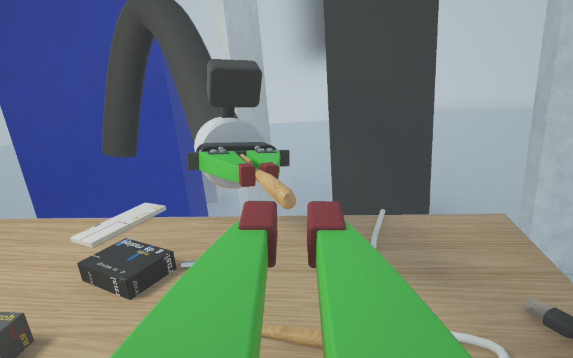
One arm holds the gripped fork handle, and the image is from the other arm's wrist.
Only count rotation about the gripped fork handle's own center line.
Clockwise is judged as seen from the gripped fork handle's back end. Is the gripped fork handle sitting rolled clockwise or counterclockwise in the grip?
clockwise
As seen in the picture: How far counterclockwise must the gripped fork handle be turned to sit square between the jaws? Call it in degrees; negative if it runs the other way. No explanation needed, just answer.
-25
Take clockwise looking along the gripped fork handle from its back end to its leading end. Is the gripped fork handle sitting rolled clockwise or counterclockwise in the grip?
clockwise
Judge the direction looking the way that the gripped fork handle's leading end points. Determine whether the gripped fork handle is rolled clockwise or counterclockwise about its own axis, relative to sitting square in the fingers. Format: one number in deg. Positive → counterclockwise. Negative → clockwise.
-25
